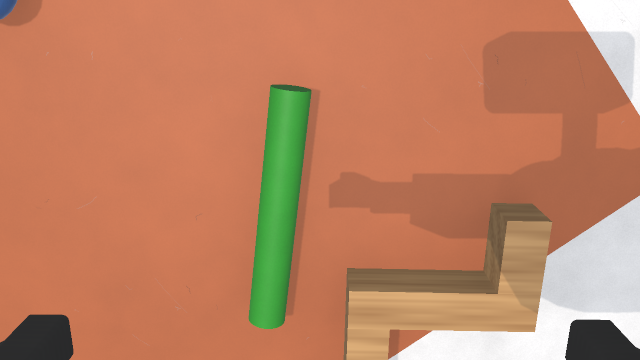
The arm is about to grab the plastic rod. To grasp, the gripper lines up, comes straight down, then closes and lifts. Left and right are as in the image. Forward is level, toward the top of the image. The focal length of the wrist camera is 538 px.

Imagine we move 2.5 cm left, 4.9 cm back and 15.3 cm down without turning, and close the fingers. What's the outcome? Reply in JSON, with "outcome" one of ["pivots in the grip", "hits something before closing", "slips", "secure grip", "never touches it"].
{"outcome": "never touches it"}
